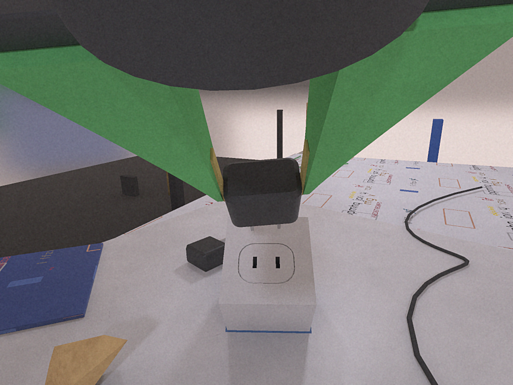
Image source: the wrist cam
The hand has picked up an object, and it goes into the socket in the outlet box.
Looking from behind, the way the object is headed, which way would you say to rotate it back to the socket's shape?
Clockwise.

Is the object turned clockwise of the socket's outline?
No.

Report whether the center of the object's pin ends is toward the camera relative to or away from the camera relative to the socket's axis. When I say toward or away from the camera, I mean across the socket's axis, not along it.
away

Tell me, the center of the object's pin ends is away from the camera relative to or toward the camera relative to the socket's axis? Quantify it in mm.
3.1 mm away

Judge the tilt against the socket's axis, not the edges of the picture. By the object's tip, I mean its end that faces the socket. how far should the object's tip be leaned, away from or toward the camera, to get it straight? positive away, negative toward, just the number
-13.9°

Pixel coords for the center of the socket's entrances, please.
[266, 262]

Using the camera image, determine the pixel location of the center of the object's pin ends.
[265, 224]

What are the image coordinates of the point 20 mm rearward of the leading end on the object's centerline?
[263, 206]

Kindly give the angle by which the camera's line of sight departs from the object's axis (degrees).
21.6

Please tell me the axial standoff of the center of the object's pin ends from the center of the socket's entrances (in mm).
32.3

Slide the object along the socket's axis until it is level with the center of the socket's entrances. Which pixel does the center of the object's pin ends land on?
[266, 257]
